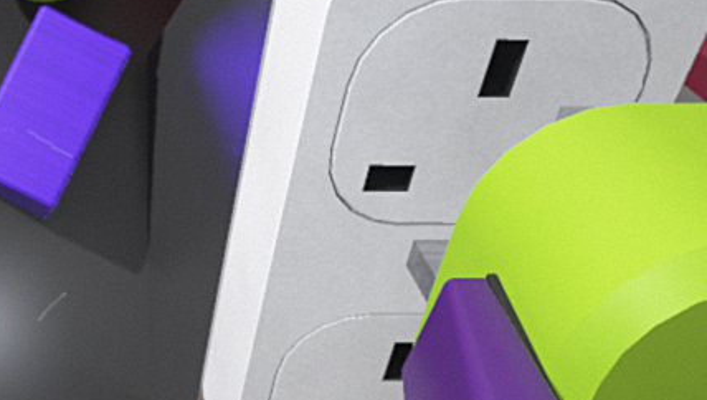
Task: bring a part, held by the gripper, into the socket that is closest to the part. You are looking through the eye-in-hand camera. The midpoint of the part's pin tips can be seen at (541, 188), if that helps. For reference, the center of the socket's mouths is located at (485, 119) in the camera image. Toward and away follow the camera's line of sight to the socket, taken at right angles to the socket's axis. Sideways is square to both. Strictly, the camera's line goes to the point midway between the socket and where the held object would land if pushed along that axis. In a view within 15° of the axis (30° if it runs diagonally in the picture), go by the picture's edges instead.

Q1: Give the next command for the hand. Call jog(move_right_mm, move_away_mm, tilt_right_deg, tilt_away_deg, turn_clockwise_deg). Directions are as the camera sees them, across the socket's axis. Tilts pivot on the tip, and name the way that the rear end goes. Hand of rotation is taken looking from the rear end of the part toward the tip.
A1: jog(0.1, -0.1, 0, 0, 0)
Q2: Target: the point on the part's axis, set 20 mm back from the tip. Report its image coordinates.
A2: (624, 287)
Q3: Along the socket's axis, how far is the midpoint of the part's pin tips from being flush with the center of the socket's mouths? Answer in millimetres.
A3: 17.4 mm
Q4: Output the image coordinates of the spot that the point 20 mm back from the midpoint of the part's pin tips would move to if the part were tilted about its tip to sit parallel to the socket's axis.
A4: (624, 287)
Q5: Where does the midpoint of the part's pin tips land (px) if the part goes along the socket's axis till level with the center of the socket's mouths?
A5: (484, 120)
